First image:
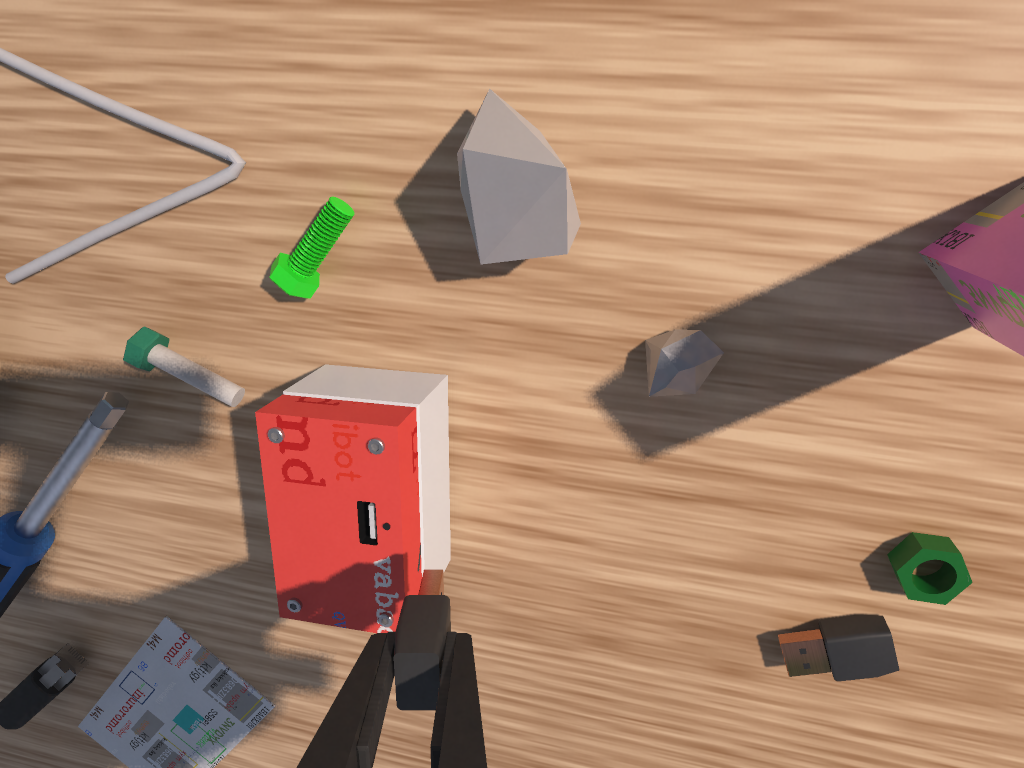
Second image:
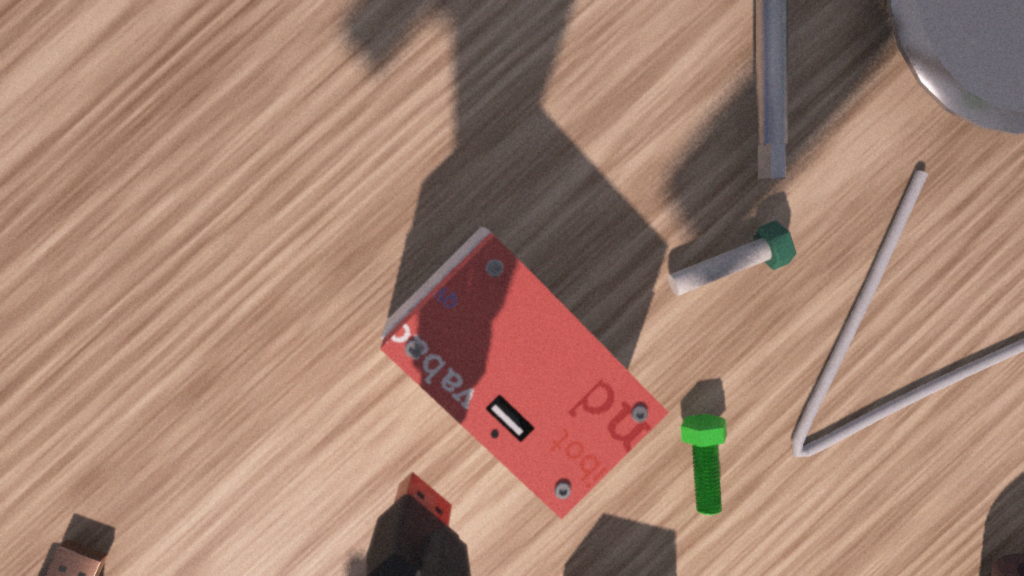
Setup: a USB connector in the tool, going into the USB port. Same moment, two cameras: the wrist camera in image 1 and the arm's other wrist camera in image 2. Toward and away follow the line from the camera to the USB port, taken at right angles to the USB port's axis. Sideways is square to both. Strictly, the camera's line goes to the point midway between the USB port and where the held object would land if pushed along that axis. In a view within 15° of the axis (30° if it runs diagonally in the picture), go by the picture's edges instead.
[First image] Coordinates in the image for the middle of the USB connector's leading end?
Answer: (434, 591)
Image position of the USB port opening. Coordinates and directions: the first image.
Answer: (367, 523)
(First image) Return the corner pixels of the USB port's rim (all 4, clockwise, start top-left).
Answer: (356, 500), (375, 502), (377, 545), (359, 543)
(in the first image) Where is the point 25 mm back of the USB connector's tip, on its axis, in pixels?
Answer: (420, 666)
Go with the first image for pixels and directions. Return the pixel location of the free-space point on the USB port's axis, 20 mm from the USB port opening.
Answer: (331, 568)
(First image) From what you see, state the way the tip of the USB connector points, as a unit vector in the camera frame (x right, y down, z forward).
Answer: [0.00, -0.29, 0.96]
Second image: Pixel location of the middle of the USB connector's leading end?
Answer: (425, 494)
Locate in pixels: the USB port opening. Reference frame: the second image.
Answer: (510, 418)
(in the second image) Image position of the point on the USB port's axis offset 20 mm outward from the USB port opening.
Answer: (521, 446)
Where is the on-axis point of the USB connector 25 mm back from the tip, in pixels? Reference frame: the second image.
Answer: (409, 571)
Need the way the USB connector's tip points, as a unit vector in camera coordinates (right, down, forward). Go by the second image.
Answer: [0.00, -0.29, 0.96]
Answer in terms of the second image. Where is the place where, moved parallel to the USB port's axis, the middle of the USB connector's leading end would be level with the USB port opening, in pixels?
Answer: (425, 468)
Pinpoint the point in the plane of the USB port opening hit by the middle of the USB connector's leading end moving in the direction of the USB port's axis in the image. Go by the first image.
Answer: (453, 555)
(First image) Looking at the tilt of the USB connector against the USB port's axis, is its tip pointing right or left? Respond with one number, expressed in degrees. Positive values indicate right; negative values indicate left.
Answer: -9
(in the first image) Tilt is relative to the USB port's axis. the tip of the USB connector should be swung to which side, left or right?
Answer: right
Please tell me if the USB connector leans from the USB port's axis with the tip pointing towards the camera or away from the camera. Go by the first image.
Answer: away
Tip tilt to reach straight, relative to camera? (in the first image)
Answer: 8° toward the camera.
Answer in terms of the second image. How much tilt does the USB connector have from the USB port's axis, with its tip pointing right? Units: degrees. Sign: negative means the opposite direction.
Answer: 8
